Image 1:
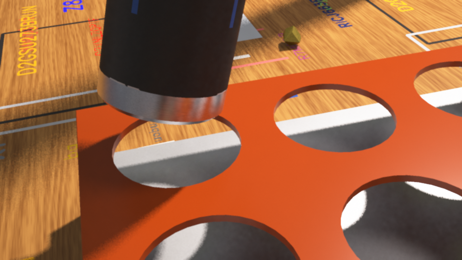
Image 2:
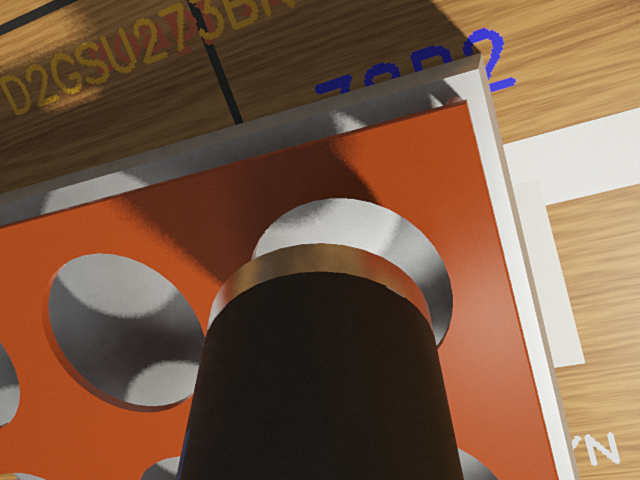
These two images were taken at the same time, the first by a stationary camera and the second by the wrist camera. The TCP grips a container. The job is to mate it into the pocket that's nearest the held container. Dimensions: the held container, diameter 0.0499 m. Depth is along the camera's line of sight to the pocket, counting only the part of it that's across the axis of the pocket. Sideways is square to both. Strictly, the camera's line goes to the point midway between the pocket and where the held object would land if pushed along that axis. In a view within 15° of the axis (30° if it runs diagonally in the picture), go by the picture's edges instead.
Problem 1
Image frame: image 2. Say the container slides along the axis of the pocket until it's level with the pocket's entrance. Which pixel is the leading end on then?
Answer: x=341, y=282
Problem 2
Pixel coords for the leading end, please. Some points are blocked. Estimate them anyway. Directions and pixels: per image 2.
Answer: x=320, y=326
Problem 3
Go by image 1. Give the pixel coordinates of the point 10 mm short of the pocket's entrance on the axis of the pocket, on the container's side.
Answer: x=174, y=125
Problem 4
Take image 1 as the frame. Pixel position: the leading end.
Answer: x=160, y=101
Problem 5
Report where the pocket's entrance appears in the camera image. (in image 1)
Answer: x=177, y=144
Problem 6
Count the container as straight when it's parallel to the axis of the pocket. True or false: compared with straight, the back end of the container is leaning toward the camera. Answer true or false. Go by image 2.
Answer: false
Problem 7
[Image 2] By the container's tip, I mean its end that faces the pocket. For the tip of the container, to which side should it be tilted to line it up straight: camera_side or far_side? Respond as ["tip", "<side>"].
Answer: ["tip", "far_side"]
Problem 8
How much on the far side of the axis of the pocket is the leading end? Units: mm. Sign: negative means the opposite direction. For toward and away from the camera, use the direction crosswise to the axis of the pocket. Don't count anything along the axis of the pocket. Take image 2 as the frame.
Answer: -3.4
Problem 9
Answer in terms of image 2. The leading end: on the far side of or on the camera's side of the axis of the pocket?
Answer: camera's side
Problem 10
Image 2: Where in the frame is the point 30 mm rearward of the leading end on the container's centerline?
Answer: x=320, y=435
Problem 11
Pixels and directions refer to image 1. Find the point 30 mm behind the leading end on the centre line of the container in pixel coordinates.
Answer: x=172, y=27
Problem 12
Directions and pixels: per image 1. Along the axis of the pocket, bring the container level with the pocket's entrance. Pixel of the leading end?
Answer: x=166, y=146
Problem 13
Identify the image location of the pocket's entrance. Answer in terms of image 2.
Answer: x=346, y=297
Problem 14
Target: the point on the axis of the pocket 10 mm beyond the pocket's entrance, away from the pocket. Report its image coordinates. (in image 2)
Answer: x=338, y=316
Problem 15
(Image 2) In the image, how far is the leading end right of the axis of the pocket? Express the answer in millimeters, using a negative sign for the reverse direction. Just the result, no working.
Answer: -2.8
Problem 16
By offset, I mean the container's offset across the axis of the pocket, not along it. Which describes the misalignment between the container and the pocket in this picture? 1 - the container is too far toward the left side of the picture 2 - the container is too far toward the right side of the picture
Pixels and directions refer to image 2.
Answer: 1
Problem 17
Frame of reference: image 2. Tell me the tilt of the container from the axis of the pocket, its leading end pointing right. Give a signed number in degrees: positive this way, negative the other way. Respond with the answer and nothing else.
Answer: -18
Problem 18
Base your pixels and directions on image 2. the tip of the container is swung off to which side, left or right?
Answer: left
